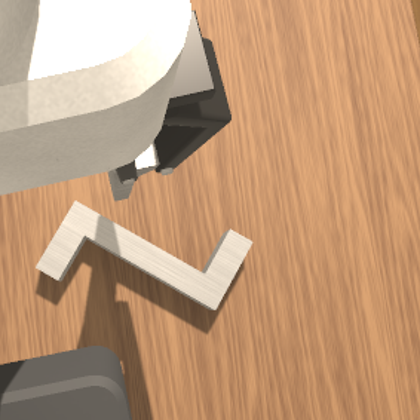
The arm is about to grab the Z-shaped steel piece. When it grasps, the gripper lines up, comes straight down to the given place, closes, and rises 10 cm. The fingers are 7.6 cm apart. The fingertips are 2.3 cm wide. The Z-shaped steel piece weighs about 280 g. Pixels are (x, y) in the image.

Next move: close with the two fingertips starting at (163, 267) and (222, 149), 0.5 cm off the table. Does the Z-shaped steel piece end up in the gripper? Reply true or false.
false
